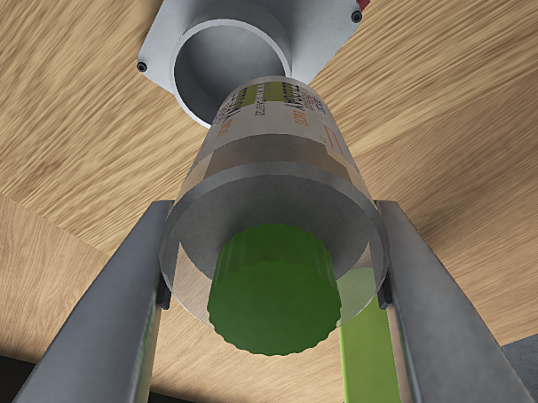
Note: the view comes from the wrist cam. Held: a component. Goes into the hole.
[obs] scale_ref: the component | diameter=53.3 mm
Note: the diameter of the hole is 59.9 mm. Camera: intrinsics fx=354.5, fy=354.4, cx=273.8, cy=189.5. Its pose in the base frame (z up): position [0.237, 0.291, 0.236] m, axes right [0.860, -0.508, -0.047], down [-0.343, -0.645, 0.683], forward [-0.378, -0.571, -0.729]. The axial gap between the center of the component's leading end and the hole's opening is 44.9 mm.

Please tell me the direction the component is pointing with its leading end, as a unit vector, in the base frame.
[-0.16, -0.19, -0.97]

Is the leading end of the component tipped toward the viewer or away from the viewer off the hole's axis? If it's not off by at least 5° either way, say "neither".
Away

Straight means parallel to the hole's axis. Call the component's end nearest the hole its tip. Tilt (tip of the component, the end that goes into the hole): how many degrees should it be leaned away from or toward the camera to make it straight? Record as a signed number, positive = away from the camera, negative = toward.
-14.5°

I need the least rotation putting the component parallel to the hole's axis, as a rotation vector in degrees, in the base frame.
[11, -10, 0]

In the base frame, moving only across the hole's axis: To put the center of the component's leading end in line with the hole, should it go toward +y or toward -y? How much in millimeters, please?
+y, 15.0 mm

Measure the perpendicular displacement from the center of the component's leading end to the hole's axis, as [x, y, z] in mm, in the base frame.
[-20.9, 15.0, 0.0]
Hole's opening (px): (230, 83)
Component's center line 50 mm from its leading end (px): (274, 191)
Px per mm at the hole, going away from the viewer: 1.7
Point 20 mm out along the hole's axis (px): (224, 102)
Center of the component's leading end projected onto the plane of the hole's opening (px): (278, 88)
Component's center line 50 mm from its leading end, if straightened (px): (267, 220)
